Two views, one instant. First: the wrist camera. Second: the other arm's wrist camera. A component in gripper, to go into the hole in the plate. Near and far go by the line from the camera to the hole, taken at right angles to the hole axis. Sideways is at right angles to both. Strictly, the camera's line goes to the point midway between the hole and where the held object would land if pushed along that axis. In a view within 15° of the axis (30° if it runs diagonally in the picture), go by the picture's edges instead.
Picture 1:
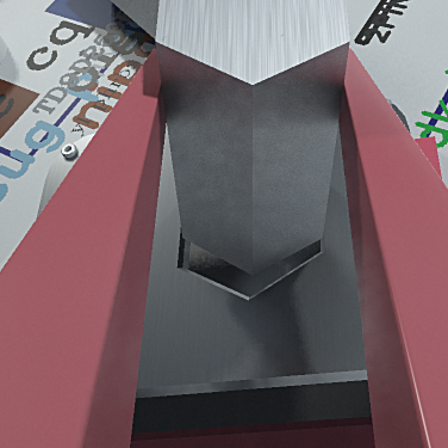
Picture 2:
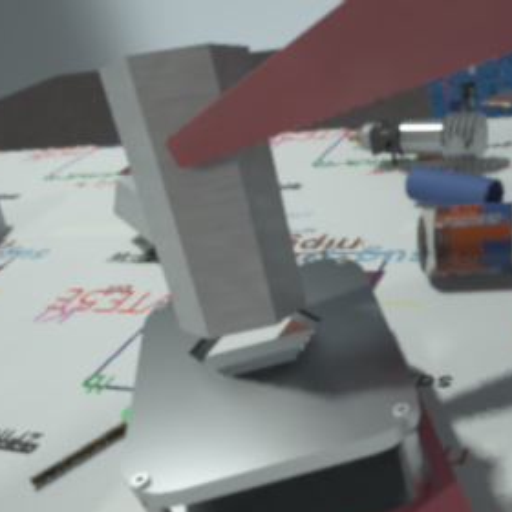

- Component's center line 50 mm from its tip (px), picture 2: (192, 125)
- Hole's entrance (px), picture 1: (250, 222)
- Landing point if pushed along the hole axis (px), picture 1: (258, 216)
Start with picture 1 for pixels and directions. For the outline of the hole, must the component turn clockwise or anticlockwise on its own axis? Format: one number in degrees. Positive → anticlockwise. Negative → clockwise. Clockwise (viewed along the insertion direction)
-1
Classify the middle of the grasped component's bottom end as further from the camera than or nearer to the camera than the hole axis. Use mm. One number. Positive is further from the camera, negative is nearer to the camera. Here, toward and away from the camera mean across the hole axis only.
0.6
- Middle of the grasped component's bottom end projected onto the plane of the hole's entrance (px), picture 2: (250, 333)
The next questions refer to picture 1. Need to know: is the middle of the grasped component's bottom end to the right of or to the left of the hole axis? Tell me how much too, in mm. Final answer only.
Right, 2.3 mm
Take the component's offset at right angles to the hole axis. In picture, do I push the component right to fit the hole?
No
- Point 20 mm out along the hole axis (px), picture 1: (227, 172)
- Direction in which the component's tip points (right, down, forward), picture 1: [0.00, 0.63, 0.78]
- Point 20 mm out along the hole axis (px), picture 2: (233, 273)
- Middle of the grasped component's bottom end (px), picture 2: (244, 317)
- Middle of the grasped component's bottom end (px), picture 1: (252, 202)
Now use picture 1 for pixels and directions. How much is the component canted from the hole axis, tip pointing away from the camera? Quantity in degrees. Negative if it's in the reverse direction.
8
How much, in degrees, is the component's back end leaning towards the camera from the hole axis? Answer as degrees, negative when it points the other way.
8
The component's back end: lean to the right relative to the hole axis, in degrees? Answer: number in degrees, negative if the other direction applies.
12
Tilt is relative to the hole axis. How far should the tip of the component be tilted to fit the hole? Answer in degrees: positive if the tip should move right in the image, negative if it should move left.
+12°
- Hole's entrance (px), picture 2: (255, 336)
